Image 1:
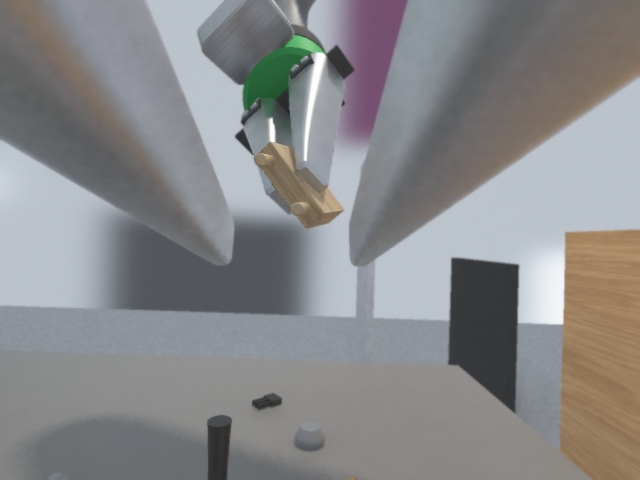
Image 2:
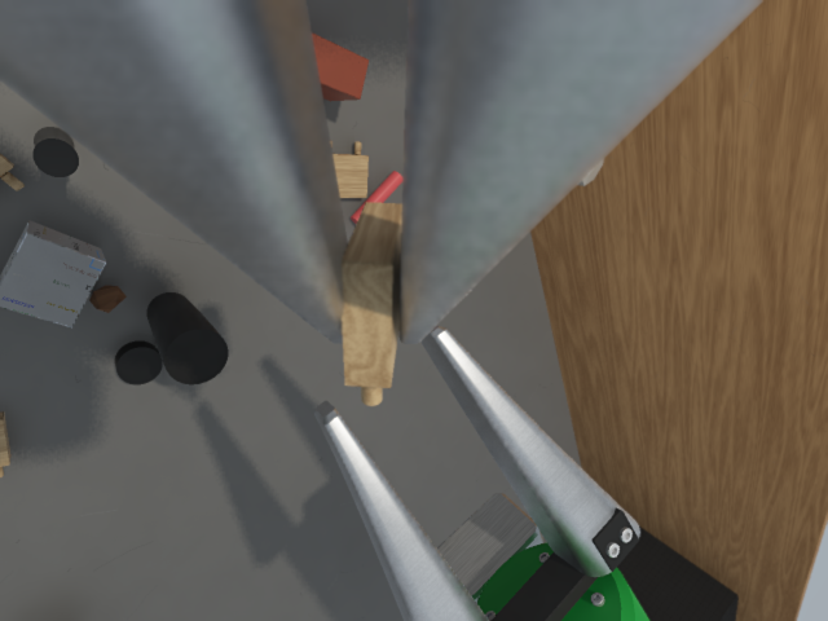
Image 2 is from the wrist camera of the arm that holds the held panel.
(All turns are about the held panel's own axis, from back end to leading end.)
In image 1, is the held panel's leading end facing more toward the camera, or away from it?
toward

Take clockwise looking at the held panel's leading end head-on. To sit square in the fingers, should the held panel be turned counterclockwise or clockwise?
clockwise

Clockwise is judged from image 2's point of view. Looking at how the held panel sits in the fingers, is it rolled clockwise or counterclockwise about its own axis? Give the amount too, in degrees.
clockwise, 4 deg

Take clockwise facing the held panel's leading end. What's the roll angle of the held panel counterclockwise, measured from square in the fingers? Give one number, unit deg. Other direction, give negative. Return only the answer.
4
